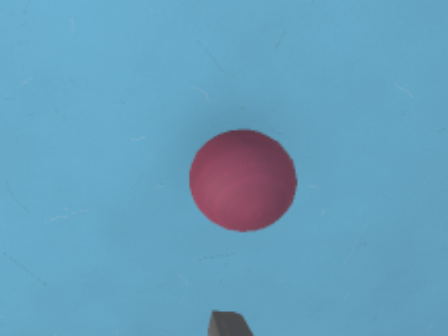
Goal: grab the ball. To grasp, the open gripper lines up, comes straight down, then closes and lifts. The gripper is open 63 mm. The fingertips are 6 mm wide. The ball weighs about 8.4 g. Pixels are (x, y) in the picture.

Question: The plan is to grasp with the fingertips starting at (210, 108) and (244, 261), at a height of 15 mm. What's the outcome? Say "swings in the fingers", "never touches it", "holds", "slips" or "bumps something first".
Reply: holds
